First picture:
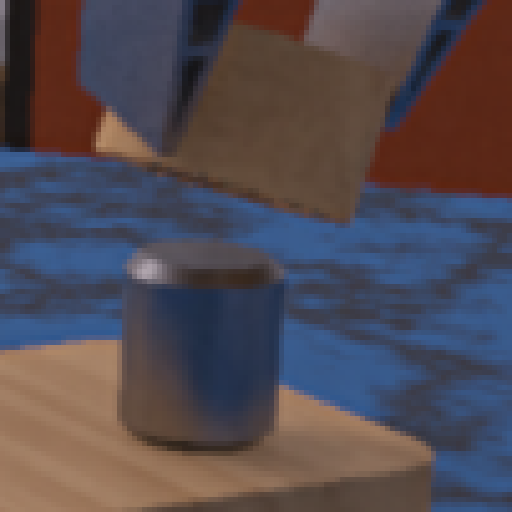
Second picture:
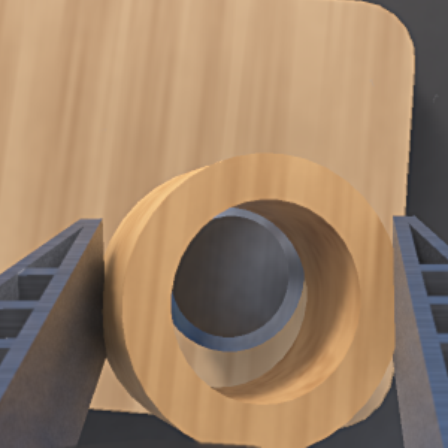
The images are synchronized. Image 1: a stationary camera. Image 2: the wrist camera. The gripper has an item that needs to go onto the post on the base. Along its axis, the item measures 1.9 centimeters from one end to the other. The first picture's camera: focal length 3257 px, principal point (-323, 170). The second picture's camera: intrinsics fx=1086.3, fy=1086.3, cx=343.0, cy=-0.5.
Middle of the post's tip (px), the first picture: (205, 254)
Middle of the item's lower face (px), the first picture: (221, 188)
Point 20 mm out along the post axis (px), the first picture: (214, 95)
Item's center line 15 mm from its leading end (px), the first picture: (257, 71)
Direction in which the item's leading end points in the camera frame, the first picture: [-0.29, 0.96, 0.00]
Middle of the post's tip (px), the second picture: (229, 275)
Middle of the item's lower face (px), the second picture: (224, 295)
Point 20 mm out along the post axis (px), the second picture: (217, 280)
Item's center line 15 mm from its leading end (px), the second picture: (259, 298)
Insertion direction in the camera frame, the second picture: [-0.03, 0.22, 0.97]
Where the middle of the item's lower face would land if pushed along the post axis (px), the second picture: (229, 292)
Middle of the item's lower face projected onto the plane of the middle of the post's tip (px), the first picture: (217, 258)
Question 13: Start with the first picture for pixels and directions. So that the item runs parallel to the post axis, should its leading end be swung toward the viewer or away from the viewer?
Away
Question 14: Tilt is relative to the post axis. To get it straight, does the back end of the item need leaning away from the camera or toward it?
Toward the camera
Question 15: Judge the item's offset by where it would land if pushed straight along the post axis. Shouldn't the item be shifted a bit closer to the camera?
No
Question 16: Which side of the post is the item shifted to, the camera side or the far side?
The camera side, 2 mm.
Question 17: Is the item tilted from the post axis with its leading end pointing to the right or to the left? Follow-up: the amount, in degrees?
Left, 14°
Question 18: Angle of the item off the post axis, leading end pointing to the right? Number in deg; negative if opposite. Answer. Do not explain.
-14
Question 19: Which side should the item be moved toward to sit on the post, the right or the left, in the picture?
left
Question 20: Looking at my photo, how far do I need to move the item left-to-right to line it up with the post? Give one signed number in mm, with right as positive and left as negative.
-2 mm
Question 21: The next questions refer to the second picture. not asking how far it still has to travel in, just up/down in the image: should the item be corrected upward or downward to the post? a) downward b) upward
b
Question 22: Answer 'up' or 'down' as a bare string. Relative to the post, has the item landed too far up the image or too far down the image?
down
